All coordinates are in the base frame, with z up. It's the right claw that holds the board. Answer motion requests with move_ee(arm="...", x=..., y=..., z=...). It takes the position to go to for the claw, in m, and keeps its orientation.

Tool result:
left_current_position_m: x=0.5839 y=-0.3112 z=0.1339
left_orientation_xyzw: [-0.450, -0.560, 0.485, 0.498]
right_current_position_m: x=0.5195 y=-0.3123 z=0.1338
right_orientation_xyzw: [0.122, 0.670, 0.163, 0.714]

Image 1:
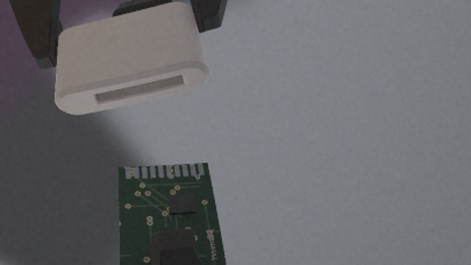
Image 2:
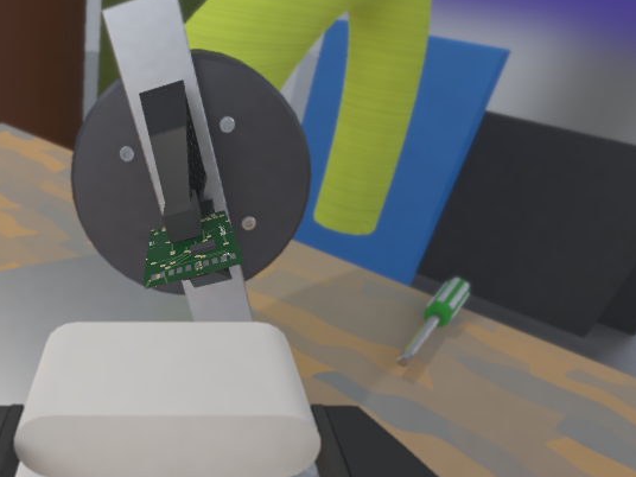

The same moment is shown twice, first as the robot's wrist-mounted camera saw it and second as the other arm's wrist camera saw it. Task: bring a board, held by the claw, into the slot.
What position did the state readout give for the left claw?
x=0.5839 y=-0.3112 z=0.1339

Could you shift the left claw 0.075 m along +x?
move_ee(arm="left", x=0.6589, y=-0.3112, z=0.1339)
